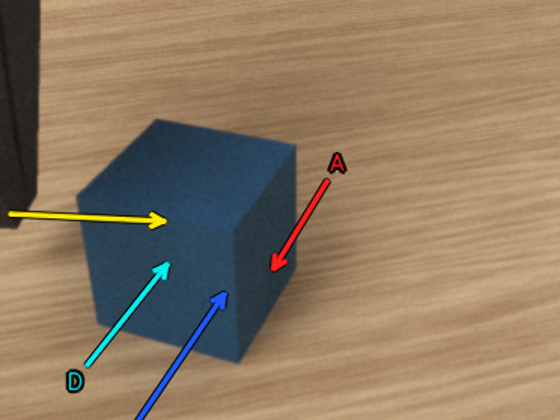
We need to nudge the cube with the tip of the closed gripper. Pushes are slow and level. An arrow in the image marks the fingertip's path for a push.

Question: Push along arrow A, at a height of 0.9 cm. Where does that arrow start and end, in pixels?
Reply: From (327, 181) to (273, 268)

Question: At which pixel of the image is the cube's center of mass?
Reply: (195, 235)

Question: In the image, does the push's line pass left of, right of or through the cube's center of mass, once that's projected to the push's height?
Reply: Right of it

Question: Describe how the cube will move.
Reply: It slides, and turns clockwise by about 50° (seen from above).
